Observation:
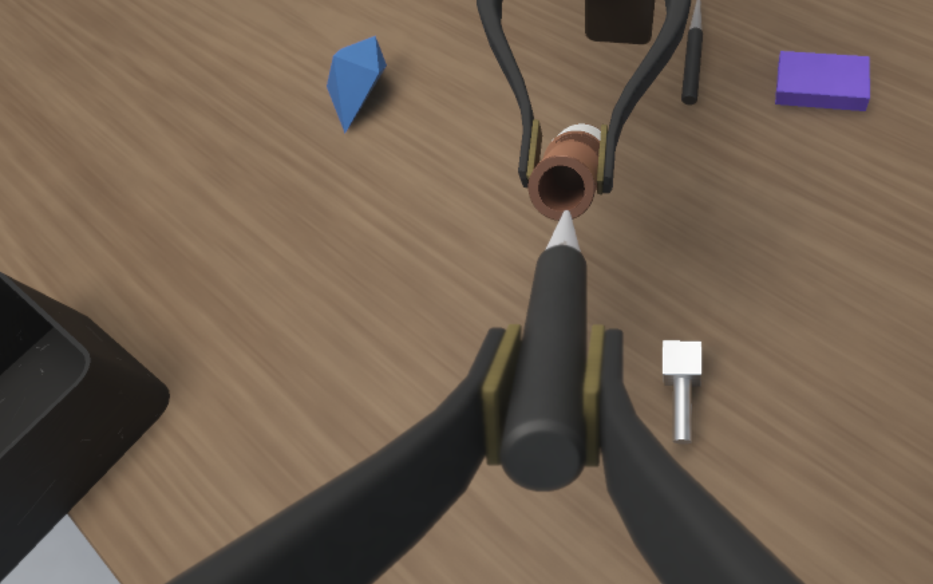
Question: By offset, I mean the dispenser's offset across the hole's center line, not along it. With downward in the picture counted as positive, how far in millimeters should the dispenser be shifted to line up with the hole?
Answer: -2.7 mm
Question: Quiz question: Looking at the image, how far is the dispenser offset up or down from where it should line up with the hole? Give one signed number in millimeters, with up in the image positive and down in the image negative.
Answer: -2.7 mm
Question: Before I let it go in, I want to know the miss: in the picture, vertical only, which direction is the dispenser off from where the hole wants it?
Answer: Down
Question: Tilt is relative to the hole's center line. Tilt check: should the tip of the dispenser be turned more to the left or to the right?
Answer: right
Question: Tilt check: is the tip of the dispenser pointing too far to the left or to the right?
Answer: left
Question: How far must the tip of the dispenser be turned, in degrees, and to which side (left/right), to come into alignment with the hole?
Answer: 4 degrees, right
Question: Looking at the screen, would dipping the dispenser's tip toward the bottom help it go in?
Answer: Yes
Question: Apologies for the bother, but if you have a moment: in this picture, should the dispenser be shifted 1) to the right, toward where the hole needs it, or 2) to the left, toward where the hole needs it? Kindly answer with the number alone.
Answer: 2
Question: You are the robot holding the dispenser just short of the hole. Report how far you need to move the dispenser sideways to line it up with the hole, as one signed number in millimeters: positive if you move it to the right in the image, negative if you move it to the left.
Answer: -4.3 mm
